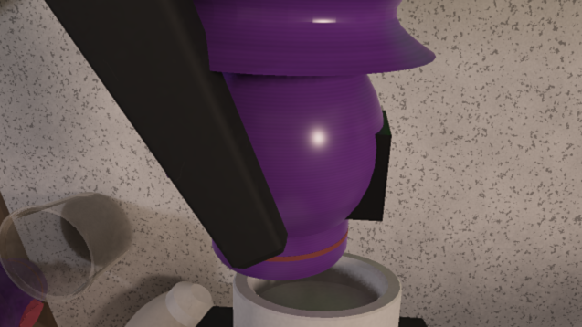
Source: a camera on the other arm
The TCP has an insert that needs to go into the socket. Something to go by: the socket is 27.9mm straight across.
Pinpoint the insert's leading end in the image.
[280, 244]
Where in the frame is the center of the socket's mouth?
[318, 278]
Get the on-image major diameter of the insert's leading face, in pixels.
127 px
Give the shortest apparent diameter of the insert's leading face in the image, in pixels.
64 px
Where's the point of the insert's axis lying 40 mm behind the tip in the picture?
[280, 41]
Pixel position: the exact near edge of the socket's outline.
[319, 308]
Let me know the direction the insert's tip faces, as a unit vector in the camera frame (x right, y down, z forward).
[-0.05, 0.88, 0.47]
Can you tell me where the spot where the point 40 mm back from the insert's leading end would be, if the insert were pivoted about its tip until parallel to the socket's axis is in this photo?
[284, 39]
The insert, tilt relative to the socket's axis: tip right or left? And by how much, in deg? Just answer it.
Right, 1°
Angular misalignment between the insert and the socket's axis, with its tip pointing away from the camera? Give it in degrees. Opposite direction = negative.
10
